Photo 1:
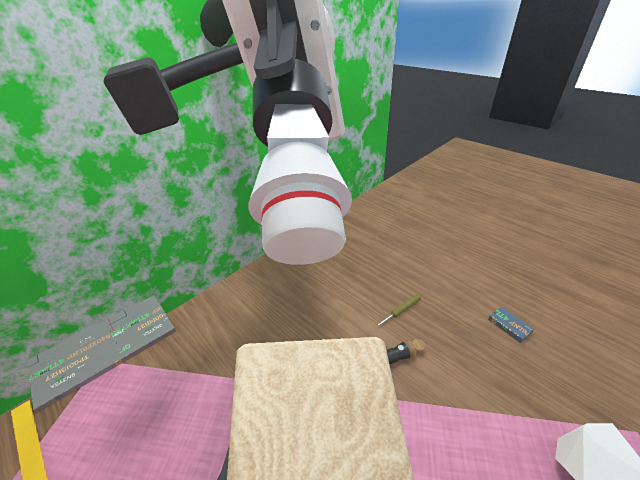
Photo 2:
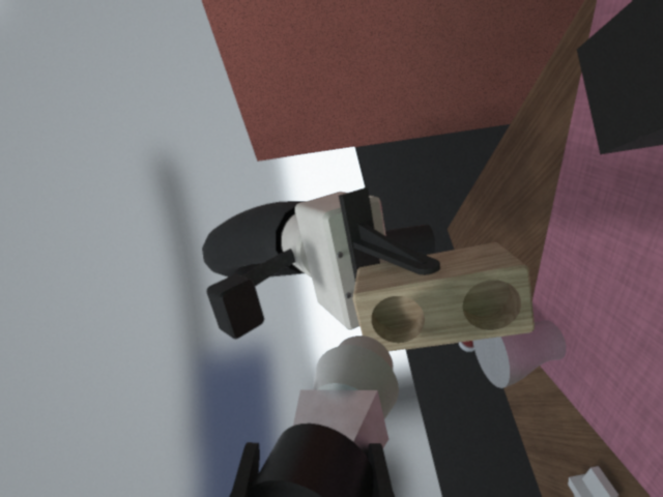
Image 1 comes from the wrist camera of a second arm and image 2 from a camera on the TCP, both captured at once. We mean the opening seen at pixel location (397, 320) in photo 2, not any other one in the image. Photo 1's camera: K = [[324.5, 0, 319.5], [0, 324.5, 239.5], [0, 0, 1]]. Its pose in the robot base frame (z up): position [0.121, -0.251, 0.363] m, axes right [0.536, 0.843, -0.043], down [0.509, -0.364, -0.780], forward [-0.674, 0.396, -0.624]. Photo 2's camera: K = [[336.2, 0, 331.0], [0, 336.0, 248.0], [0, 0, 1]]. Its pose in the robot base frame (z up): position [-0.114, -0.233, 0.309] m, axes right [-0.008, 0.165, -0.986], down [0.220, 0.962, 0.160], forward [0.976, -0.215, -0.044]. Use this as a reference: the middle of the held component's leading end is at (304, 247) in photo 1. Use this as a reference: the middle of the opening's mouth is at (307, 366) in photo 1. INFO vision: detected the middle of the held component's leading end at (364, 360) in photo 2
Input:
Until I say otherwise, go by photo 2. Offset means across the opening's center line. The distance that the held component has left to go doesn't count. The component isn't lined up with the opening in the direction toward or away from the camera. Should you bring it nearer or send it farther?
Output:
Nearer

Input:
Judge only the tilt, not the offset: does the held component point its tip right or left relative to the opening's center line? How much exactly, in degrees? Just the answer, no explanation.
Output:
11 degrees right

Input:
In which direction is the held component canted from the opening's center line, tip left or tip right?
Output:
Right

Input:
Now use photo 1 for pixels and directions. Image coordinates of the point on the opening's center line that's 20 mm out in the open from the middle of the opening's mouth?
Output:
(304, 306)

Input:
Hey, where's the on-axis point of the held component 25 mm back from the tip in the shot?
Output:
(299, 186)

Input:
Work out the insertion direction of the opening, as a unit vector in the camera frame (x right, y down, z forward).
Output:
[0.08, 0.78, -0.63]

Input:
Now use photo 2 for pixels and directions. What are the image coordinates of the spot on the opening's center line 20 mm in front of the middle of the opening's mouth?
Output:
(399, 340)

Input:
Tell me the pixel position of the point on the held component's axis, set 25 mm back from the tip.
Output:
(349, 397)

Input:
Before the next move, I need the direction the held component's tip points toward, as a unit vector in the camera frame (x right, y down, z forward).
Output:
[0.31, -0.28, 0.91]

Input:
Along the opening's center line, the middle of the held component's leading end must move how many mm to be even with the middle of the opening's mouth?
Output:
32 mm

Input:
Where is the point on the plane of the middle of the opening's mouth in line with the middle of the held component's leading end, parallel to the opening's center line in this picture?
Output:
(366, 325)

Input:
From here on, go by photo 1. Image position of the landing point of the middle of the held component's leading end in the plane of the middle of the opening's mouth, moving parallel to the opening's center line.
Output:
(311, 344)
